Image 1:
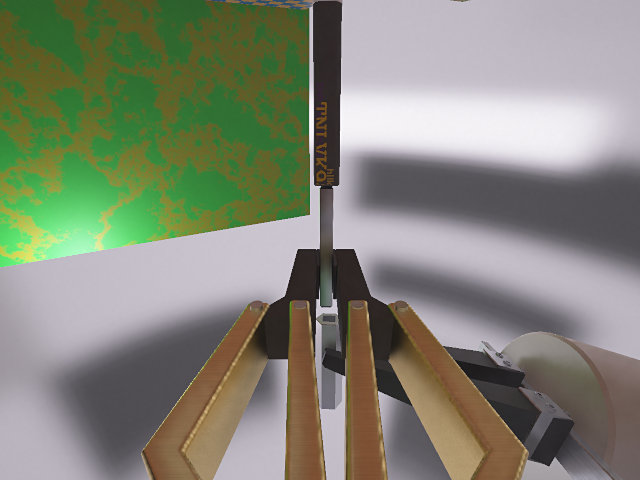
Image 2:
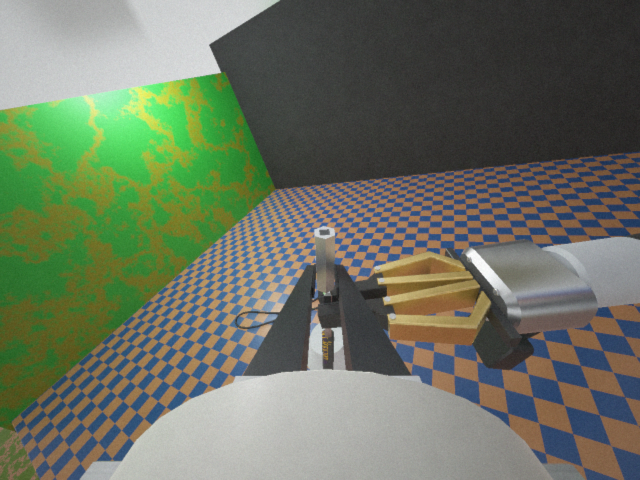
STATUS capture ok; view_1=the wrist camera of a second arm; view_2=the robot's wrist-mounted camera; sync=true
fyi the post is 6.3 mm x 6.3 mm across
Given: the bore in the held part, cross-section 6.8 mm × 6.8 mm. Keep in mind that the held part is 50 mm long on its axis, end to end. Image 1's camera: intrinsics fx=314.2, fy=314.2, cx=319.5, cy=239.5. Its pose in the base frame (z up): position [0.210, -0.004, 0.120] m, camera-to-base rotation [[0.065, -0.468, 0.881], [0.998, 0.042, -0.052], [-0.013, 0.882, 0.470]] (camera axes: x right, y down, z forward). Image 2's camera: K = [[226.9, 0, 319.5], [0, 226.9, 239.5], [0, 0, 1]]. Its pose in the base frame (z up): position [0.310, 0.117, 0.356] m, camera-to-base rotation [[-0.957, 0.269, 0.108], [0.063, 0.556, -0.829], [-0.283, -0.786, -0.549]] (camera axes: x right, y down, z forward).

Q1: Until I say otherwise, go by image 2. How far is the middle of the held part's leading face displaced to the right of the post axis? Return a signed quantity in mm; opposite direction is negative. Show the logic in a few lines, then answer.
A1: Leading end at [325, 286], post at [327, 291]
Gap along the axis ≈ 8.0 mm
Pushed straight on, it lands at [325, 293]
Its miss has a component of 2.3 px left
Scale that way ≈ 1.27 px/mm
Offset = 2.3 / 1.27 = 1.8 mm
Answer: -1.8

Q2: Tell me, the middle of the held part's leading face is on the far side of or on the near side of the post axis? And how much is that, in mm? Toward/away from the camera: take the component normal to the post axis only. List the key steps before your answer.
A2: Image 2: leading end at [325, 286], post at [327, 291]
Image 1: leading end at [329, 318], post at [325, 305]
Let g be the gap along the axis, d the offset away from image 2's camera, and s the offset to the right in image 2
s ≈ -1.8 mm
In image 2 it looks 4.0 mm out along the axis: 0.66 g + 0.75 d + 0.01 s = 4.0
In image 1 it looks 6.4 mm out along the axis: 0.91 g + 0.02 d + 0.42 s = 6.4
Solving: g = 7.9 mm, d = -1.6 mm
Answer: 1.6 mm to the near side

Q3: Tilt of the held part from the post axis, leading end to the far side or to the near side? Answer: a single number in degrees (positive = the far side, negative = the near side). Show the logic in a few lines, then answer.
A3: If it were straight, the held part would be seen about 43° from end-on
It's seen about 43° from end-on
Its rear end leans 43 - 43 = 0°
Answer: 0

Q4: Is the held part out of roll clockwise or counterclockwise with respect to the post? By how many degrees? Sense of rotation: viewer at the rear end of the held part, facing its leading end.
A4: 3° counterclockwise

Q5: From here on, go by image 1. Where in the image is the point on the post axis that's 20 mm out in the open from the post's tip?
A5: [325, 341]

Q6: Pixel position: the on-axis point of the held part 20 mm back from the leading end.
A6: [328, 353]

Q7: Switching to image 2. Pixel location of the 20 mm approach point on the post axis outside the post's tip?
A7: [327, 273]

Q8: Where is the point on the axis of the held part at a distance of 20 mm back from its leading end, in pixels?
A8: [325, 266]

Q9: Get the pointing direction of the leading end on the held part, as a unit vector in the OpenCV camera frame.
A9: [0.02, 0.81, 0.58]

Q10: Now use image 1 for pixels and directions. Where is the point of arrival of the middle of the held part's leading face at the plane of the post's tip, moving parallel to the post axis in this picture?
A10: [329, 304]
